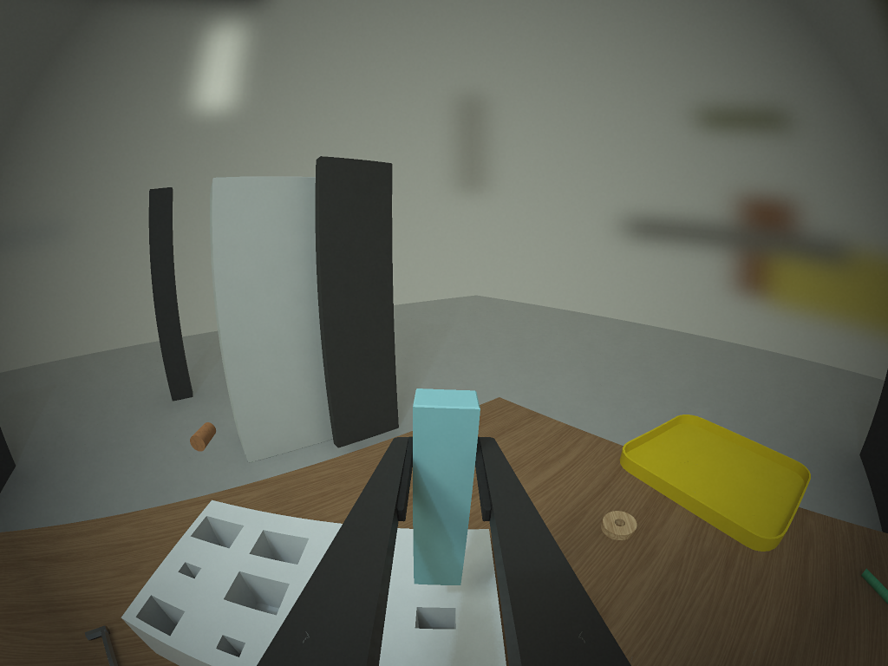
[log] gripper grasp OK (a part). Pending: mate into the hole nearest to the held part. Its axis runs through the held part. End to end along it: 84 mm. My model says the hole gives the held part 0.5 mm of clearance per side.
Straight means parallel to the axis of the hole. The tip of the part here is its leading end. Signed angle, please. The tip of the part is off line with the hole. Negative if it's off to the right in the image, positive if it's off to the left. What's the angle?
2°
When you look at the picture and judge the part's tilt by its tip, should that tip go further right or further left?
The tip should go further right.
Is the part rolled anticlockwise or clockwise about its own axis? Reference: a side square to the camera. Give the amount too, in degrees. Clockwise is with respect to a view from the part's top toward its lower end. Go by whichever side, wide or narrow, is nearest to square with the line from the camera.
2° anticlockwise
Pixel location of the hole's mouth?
(435, 618)
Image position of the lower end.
(437, 574)
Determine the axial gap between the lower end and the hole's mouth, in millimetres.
43.2
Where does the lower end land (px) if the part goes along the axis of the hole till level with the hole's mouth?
(438, 620)
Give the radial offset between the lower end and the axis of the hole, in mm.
2.1
